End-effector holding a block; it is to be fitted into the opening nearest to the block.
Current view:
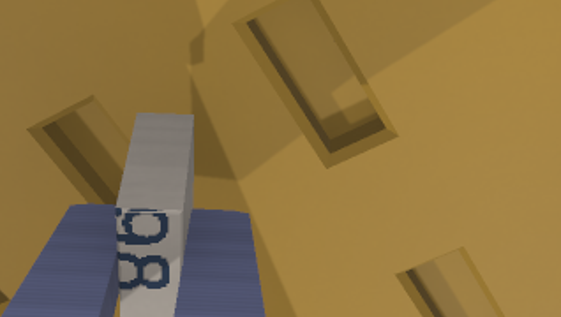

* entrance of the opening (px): x=114, y=180

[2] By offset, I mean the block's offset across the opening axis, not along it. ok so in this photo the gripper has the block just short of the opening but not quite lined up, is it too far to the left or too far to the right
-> too far to the right

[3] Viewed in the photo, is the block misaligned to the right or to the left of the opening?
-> Right
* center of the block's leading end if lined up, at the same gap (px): x=102, y=213
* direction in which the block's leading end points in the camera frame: [-0.06, -0.53, 0.85]

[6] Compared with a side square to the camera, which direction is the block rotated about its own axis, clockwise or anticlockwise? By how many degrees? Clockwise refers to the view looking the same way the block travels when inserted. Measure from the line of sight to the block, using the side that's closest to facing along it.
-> 8° anticlockwise
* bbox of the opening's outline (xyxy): [39, 105, 184, 247]

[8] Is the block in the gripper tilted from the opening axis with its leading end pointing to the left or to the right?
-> left

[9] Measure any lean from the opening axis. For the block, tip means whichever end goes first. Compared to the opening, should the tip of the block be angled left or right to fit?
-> Right.

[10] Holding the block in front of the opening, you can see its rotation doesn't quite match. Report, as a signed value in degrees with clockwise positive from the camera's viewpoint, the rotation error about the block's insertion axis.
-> +33 degrees

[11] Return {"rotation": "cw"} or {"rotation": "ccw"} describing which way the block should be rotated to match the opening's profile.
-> {"rotation": "ccw"}

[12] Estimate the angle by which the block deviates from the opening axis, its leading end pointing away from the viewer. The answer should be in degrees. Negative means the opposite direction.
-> +3

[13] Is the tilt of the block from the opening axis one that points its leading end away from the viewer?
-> yes

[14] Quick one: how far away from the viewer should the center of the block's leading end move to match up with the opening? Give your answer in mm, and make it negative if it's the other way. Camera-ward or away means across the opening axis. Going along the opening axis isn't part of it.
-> +7.3

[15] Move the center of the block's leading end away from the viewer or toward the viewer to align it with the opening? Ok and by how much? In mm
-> 7.3 mm away
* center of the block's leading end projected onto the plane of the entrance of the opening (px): x=175, y=150
